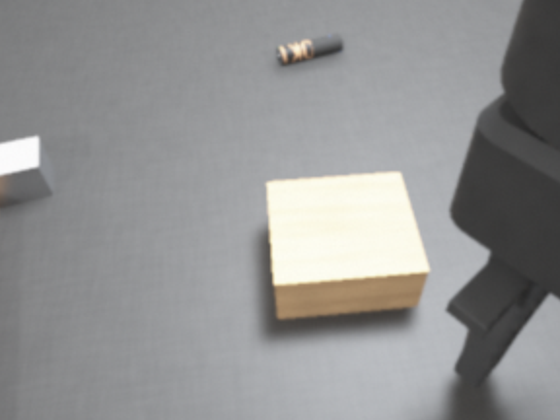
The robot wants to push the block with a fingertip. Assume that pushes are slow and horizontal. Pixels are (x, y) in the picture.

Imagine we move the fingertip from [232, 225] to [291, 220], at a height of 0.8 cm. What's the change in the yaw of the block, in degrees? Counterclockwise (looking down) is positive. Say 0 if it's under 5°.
-18
